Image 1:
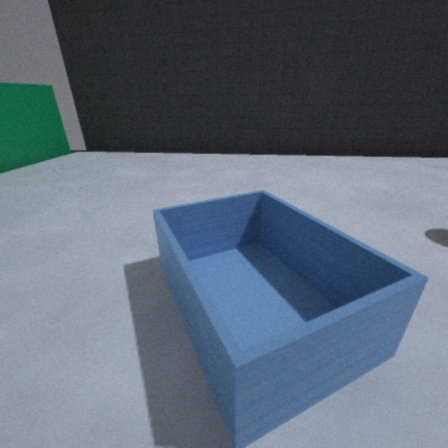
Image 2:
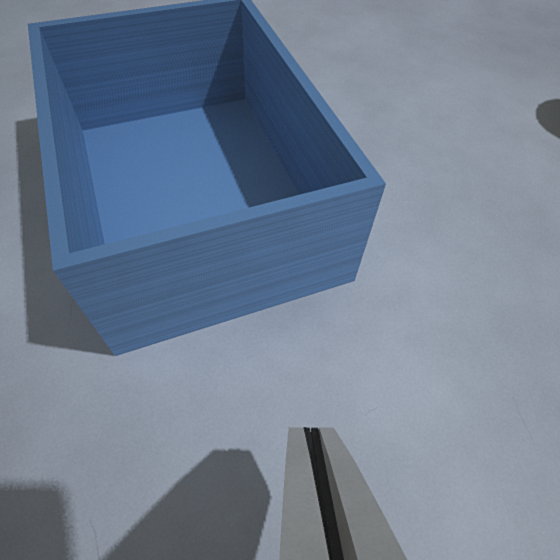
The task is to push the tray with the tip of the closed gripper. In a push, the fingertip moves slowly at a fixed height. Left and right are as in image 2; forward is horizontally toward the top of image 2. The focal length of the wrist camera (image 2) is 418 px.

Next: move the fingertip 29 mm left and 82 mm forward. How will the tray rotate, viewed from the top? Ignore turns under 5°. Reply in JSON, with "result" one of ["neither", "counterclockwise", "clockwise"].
{"result": "neither"}

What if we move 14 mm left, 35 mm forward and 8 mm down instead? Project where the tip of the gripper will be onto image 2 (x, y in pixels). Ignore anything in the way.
(256, 334)

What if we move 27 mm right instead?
(422, 456)
